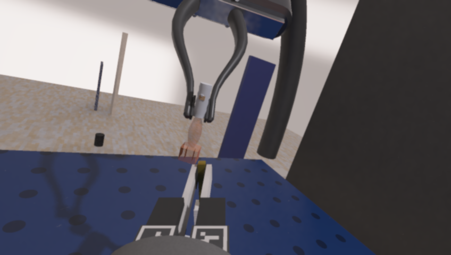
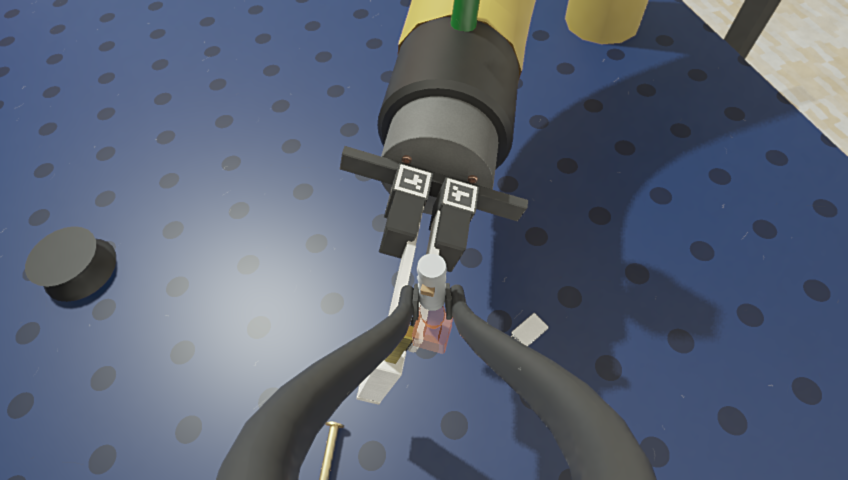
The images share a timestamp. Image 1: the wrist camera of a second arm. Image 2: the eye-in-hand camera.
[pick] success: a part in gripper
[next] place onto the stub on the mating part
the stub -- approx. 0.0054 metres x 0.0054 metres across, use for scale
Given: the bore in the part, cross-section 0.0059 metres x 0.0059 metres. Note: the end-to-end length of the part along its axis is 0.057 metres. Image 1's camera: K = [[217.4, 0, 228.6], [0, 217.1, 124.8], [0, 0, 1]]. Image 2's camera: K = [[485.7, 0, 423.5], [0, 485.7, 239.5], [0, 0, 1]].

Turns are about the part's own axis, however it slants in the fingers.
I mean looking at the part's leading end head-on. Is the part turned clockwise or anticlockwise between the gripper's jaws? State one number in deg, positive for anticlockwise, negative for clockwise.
16
